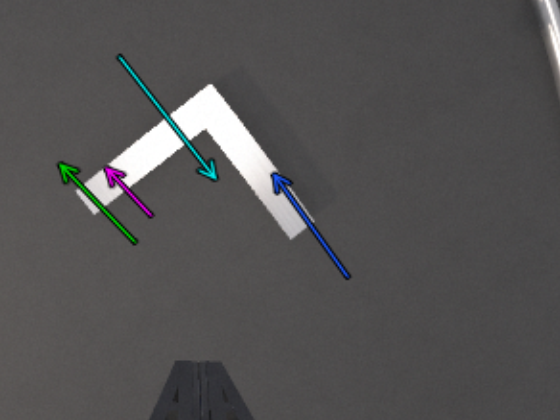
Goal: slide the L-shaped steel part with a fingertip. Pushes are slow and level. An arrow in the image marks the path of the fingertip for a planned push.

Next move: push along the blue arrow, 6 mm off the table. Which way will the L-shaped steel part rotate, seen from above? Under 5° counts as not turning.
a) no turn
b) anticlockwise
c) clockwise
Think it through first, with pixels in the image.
The push goes from (347, 276) to (274, 175).
In the image, it goes mostly up.
The center of mass is at (201, 160).
The push's line passes right of the center of mass.
Pushing up, right of the center of mass, turns it counterclockwise.
Answer: b
